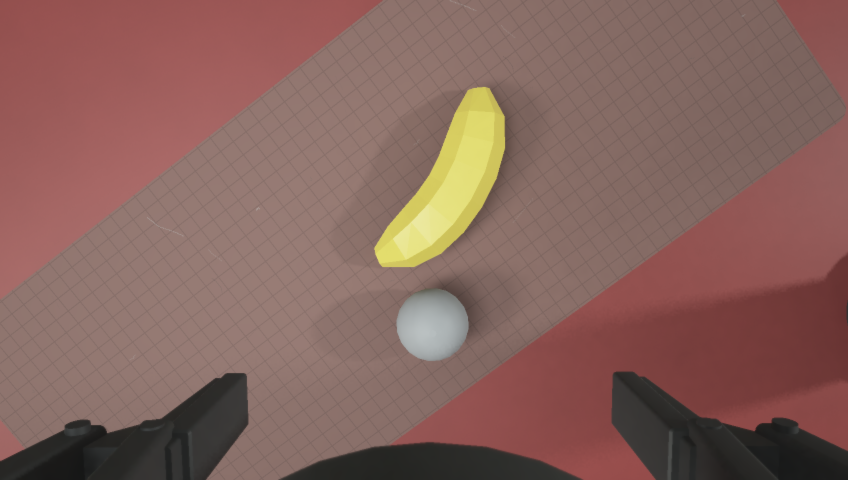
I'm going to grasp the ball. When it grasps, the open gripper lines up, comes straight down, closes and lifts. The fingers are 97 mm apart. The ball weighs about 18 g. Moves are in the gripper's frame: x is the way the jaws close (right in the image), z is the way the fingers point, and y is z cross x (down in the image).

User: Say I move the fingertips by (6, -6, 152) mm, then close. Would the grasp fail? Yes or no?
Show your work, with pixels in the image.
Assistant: Open fingertips: (350, 281) and (530, 280)
Their height above the table: 19 mm
Way in: clear.
The fingers overlap it by 8 mm from their tips.
They only catch its edge, so the first finger pushes it aside.
Answer: Yes

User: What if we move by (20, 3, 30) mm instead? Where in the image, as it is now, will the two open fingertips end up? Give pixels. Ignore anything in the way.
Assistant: (339, 372) and (642, 371)

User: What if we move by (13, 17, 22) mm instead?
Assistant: (316, 425) and (629, 424)

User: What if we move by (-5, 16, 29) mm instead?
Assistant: (264, 412) and (565, 411)

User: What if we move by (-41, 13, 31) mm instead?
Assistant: (156, 403) and (453, 402)
